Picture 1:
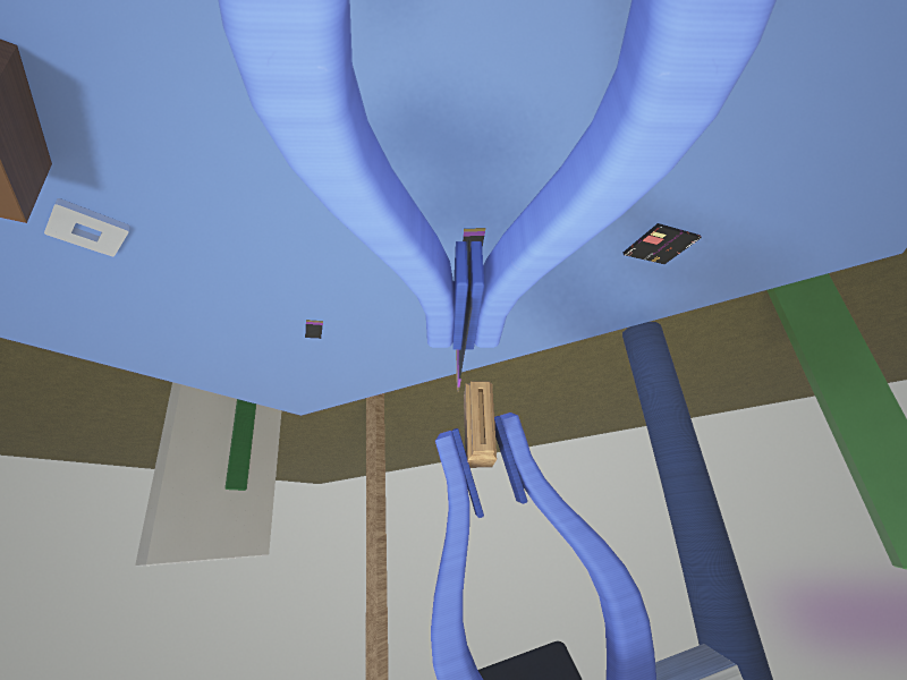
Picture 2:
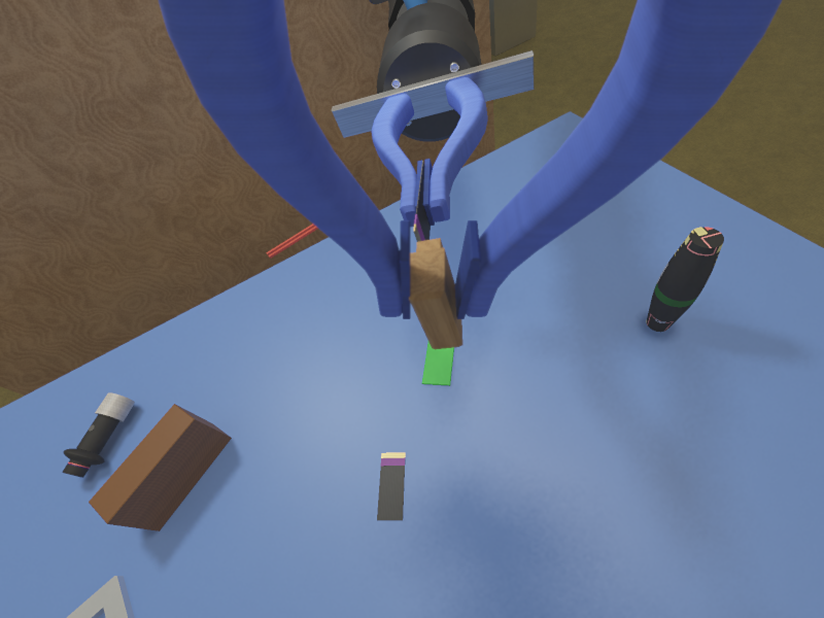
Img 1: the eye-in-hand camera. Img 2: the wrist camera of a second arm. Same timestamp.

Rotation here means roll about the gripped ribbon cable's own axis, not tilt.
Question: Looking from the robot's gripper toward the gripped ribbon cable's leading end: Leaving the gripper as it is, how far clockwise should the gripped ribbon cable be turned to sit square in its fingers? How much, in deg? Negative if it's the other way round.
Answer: 0
